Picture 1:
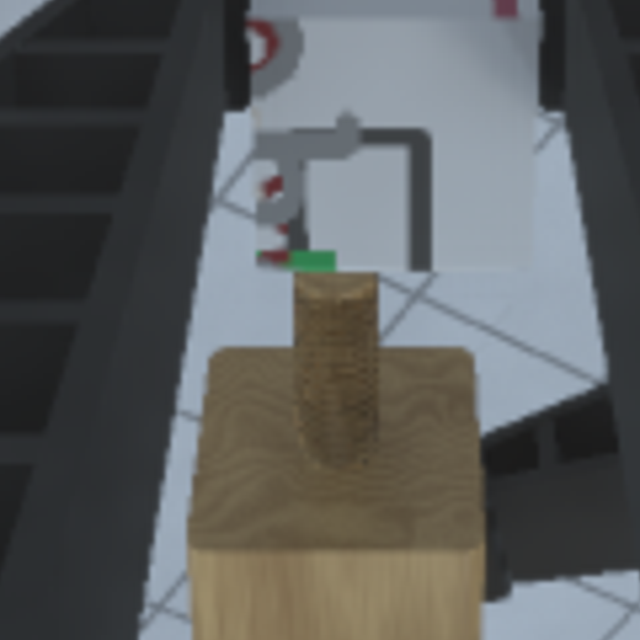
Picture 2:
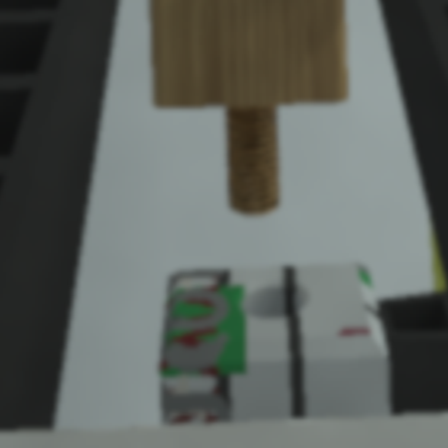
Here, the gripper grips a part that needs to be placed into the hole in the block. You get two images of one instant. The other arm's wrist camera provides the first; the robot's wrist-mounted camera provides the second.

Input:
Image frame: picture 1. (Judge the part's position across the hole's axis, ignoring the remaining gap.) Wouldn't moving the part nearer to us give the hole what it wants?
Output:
Yes
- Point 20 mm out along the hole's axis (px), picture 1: [386, 357]
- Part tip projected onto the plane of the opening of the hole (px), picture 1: [334, 162]
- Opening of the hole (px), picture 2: [272, 297]
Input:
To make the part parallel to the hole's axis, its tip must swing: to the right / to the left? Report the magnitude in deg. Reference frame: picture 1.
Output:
0°
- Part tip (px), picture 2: [254, 204]
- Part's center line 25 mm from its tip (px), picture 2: [248, 36]
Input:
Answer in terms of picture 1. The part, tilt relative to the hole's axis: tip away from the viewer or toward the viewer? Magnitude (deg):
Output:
0°
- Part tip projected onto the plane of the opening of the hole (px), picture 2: [257, 280]
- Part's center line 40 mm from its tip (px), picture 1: [341, 600]
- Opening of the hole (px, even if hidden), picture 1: [386, 175]
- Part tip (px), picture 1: [335, 268]
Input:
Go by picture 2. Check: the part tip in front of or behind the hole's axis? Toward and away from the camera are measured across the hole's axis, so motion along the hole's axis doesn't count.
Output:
Behind
